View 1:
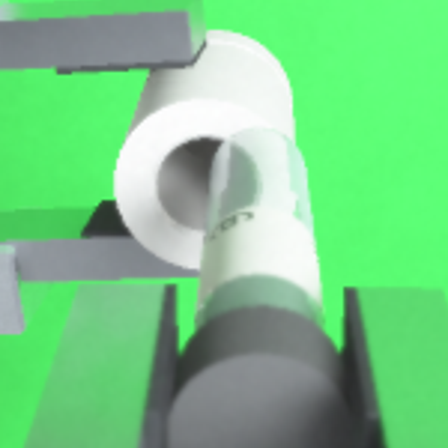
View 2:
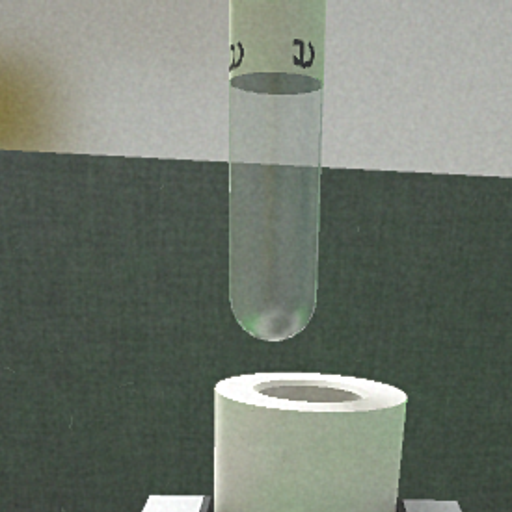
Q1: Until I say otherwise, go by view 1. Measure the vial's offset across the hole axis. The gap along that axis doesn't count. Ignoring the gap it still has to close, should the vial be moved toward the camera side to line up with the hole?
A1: No
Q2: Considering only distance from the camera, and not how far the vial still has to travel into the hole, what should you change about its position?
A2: Move it farther from the camera
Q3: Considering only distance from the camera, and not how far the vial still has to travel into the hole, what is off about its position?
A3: It is too close to the camera
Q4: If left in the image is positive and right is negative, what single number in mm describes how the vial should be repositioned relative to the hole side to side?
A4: +9.3 mm
